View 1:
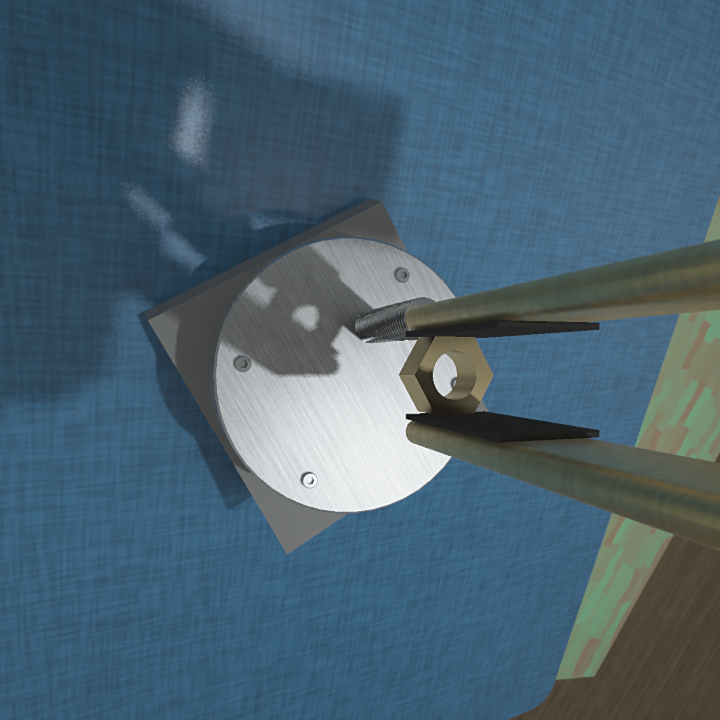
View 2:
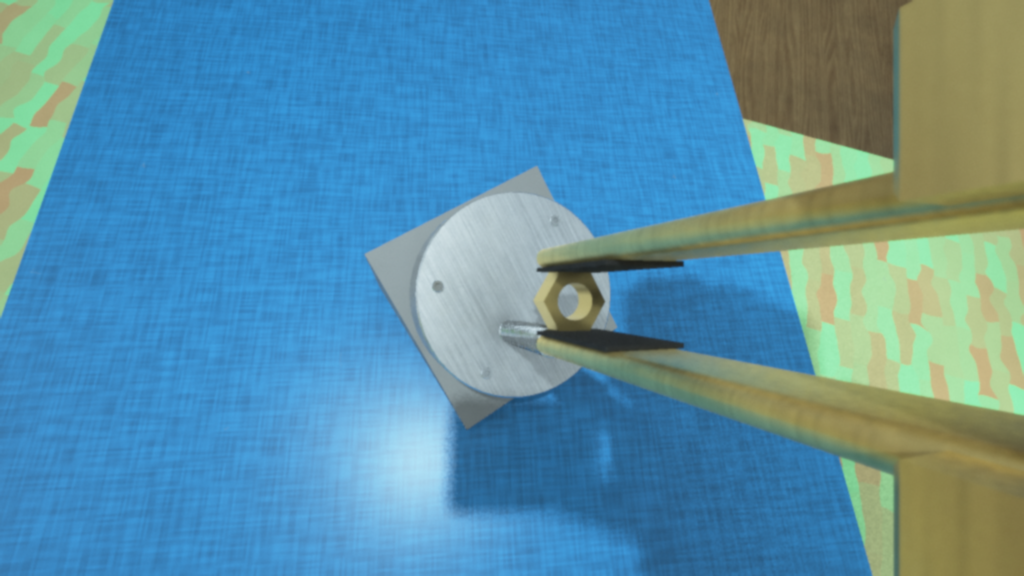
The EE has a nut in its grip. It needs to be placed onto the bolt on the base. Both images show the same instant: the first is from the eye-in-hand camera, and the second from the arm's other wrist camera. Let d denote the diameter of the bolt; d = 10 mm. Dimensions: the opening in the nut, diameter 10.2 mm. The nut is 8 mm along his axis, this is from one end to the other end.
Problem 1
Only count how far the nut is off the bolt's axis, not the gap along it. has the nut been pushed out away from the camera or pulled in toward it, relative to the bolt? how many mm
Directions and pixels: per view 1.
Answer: pulled in toward the camera, 1.0 mm
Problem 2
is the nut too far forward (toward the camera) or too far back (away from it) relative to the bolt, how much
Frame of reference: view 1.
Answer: too far forward, 1.0 mm
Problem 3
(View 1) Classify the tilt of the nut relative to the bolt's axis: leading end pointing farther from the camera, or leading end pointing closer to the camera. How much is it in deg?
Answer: 2 deg closer
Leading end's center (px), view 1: (436, 374)
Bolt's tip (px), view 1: (425, 317)
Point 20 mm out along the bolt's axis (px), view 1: (466, 311)
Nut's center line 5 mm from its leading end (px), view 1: (447, 375)
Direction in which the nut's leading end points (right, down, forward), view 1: [-0.35, 0.01, 0.94]
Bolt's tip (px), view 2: (552, 342)
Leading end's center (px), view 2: (562, 300)
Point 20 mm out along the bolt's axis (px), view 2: (584, 351)
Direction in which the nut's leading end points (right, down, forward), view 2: [-0.28, -0.01, 0.96]
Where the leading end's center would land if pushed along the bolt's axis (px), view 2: (553, 299)
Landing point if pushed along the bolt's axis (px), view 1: (424, 374)
